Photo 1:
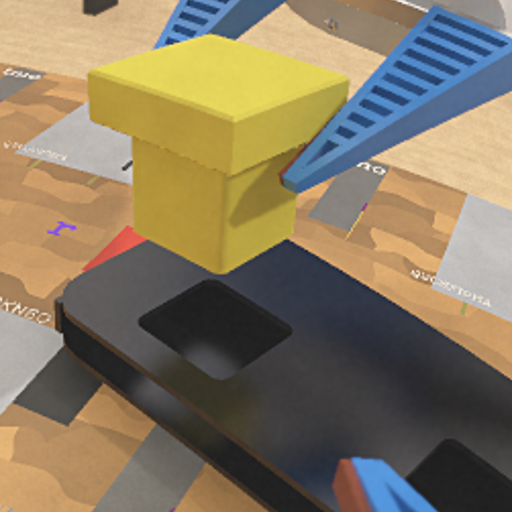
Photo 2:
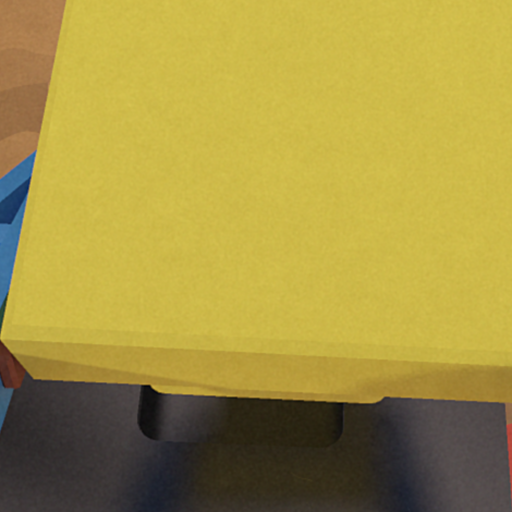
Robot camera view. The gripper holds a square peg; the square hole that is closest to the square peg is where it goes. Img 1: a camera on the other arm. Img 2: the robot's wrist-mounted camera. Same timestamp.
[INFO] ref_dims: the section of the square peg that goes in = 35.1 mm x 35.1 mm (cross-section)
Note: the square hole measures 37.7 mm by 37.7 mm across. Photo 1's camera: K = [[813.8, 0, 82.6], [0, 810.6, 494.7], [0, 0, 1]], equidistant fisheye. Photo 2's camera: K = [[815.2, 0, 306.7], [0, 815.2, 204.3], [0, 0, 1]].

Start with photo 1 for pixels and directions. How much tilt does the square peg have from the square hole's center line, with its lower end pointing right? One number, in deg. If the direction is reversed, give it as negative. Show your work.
Lower end at x=213, y=230
50 mm back along its center line: x=220, y=71
If it were straight, that would be at x=230, y=75
The difference has a component of 10.3 px left
At about 3.86 px/mm, that's 10.3 / 3.86 = 2.7 mm
Its back end leans asin(2.7 / 50) = 3° that way, so its lower end points right
So: 3
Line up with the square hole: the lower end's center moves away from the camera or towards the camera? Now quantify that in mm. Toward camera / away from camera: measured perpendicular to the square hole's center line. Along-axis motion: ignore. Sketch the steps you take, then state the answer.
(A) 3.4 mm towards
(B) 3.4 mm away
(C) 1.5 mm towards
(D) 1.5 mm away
Photo 1: lower end at x=213, y=230, square hole at x=215, y=325
Photo 2: lower end at x=273, y=282, square hole at x=246, y=342
Let g be the gap along the axis, d the offset away from photo 1's camera, and s the offset to the right in photo 1
s ≈ -4.2 mm
In photo 1 it looks 28.1 mm out along the axis: 0.77 g + 0.64 d + 0.01 s = 28.1
In photo 2 it looks 8.3 mm out along the axis: 0.28 g - 0.86 d - 0.42 s = 8.3
Solving: g = 33.7 mm, d = 3.4 mm
So: A
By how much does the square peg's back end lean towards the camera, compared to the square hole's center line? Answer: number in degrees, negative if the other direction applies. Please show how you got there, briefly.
Lower end at x=213, y=230
50 mm back along its center line: x=220, y=71
If it were straight, that would be at x=230, y=75
The difference has a component of 2.9 px away from the camera
At about 1.37 px/mm, that's 2.9 / 1.37 = 2.1 mm
Its back end leans asin(2.1 / 50) = 2° that way, so its lower end points towards the camera
So: -2
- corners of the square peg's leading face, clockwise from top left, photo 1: x=129, y=229, x=208, y=191, x=297, y=232, x=220, y=276
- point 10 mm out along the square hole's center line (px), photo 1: x=219, y=301
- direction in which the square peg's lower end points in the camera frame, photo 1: [0.05, 0.65, 0.76]
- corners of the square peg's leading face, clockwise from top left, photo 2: x=169, y=173, x=385, y=188, x=389, y=404, x=144, y=392
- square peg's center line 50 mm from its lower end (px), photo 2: x=305, y=107
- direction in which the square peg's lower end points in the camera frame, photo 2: [-0.10, 0.43, 0.90]
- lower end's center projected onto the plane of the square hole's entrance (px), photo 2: x=274, y=344
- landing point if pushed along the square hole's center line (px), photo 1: x=203, y=316
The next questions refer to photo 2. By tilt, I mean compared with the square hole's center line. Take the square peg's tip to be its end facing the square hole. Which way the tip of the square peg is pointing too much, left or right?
It points too much to the left.
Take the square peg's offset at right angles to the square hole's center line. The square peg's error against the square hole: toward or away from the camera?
Toward
